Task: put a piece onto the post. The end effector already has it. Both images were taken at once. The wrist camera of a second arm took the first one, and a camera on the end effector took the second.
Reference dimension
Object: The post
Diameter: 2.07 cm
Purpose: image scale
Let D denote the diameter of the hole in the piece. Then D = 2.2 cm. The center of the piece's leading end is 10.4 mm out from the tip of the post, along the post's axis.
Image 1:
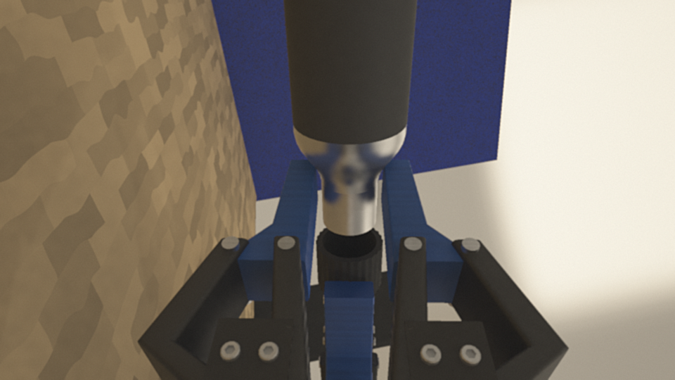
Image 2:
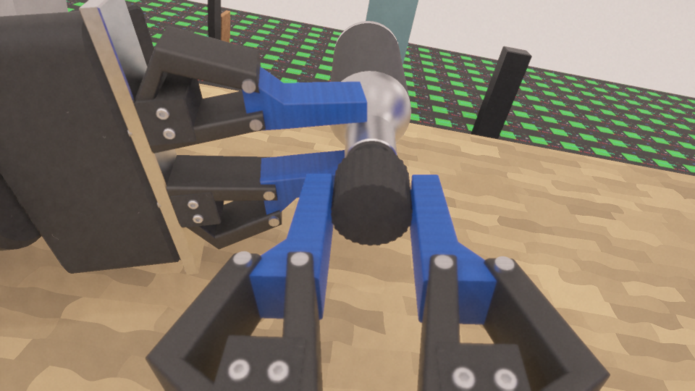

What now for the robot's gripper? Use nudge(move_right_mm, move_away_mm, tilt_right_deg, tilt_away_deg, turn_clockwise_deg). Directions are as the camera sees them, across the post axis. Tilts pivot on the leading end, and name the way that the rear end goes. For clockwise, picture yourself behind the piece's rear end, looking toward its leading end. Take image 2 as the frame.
nudge(0.0, 0.0, 2, 0, 0)
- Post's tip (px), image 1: (349, 219)
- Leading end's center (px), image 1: (349, 240)
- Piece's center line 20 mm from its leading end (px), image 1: (349, 277)
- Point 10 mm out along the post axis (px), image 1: (349, 239)
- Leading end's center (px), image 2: (371, 178)
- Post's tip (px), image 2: (371, 162)
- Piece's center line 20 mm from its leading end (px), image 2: (371, 215)
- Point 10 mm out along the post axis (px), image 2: (371, 178)
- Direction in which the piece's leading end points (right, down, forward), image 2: [0.06, -0.63, 0.77]
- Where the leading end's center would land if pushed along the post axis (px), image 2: (371, 162)
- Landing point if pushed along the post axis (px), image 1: (349, 219)

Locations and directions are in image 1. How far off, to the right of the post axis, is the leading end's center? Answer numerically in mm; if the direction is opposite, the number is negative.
0.0
